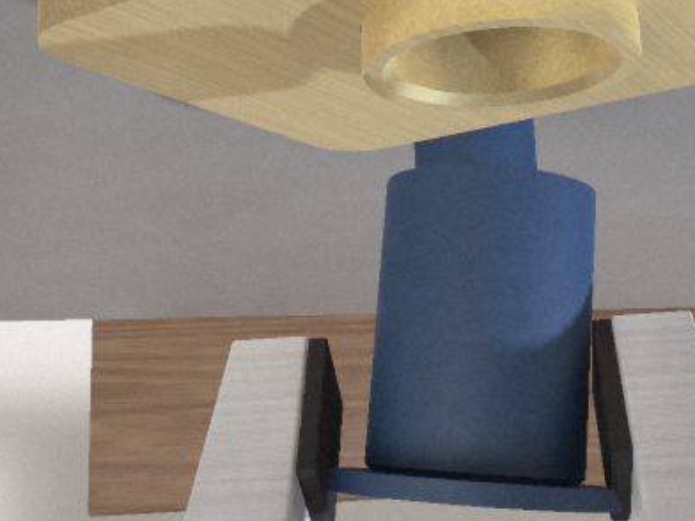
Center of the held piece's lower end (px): [491, 191]
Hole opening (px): [501, 70]
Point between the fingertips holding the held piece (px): [462, 361]
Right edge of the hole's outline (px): [610, 63]
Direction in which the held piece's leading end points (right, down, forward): [0.07, -0.97, 0.23]
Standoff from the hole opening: 12 mm
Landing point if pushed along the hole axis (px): [483, 78]
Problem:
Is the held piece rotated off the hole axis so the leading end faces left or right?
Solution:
Right
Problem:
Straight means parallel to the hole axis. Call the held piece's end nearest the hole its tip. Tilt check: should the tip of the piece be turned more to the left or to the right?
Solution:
left
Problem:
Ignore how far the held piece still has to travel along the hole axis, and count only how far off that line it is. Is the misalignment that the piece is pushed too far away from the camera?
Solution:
Yes
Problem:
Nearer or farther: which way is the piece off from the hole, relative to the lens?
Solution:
Farther
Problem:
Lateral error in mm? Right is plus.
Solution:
-2 mm
